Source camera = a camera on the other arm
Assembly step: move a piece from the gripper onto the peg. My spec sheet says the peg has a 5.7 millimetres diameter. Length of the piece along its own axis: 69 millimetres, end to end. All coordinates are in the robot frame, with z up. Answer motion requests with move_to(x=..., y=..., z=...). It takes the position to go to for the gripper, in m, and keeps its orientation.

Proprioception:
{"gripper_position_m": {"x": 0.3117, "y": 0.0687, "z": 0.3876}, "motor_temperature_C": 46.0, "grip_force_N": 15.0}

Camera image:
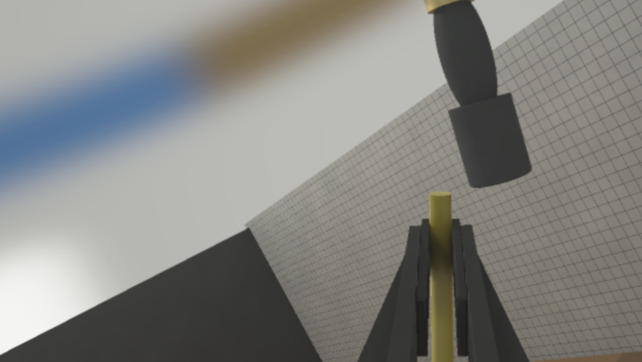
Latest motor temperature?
46.0 C
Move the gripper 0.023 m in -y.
move_to(x=0.3117, y=0.0457, z=0.3876)
